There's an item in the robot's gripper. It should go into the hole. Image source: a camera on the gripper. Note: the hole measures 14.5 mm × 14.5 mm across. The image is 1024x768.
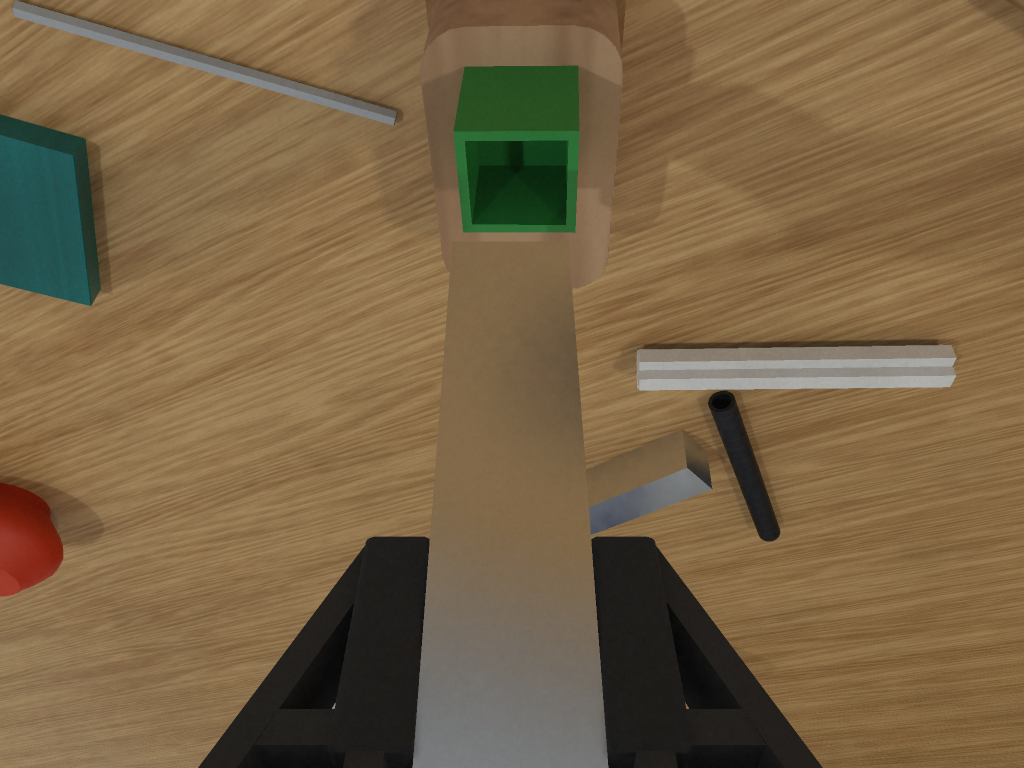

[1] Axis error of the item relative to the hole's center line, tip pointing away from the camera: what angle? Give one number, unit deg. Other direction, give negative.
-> -0.1
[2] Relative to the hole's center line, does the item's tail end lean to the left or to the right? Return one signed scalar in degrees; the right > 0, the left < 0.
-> +2.7
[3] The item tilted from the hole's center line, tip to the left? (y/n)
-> yes
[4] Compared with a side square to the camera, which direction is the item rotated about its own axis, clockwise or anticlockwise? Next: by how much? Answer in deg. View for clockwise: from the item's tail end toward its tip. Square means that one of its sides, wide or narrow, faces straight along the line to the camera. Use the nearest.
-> 0.0 deg
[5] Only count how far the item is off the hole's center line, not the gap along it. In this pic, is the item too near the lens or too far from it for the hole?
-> Too near
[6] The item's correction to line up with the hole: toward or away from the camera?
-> Away
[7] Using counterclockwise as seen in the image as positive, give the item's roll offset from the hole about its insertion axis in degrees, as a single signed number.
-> -1.8
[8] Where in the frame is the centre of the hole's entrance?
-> (517, 184)
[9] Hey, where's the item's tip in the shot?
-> (510, 284)
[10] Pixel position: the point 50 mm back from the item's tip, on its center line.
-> (510, 685)
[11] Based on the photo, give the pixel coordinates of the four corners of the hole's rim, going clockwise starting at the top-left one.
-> (464, 140), (568, 140), (566, 224), (471, 224)
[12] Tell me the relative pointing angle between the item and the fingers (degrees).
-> 11.1 deg
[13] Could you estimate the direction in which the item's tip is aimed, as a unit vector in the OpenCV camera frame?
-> [0.00, -0.76, 0.65]
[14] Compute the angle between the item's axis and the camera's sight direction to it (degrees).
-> 42.1 deg
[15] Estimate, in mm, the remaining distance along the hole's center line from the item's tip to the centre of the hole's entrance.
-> 23 mm
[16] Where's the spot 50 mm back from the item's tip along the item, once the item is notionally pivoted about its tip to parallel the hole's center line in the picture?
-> (482, 683)
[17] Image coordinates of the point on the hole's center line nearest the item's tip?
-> (510, 292)
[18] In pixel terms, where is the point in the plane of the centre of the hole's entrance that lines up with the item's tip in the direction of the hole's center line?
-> (517, 177)
